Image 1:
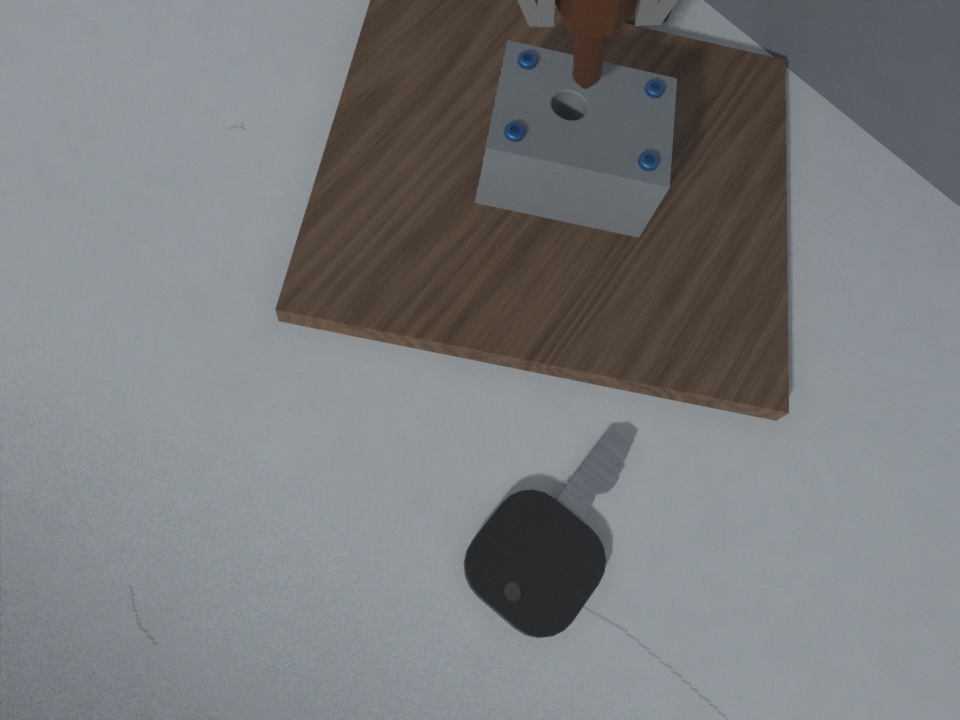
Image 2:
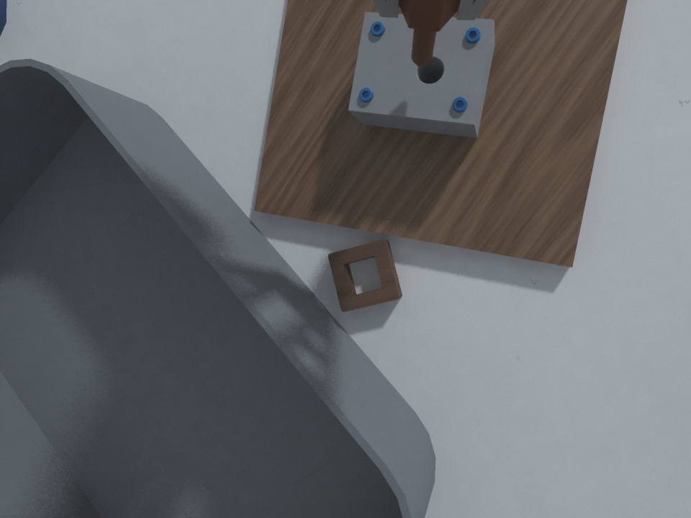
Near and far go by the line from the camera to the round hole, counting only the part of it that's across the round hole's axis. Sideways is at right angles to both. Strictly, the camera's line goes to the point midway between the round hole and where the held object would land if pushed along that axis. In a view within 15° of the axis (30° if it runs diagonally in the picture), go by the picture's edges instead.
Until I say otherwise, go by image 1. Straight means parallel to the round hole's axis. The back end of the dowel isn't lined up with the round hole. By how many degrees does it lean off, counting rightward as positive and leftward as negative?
-7°

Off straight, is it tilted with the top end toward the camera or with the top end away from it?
Top toward

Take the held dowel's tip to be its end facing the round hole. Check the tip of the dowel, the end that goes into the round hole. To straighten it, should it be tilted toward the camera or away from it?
Toward the camera

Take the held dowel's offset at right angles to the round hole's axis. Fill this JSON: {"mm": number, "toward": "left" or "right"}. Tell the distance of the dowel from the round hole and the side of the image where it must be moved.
{"mm": 1.8, "toward": "left"}

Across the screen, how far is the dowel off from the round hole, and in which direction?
1.8 mm to the right
